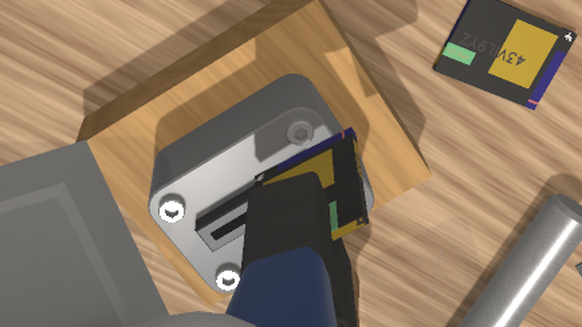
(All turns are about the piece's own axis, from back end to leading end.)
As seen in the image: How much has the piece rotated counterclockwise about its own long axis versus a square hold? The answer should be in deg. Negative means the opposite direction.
12
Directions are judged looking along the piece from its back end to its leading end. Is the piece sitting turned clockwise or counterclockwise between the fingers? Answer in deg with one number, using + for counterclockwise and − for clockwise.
12
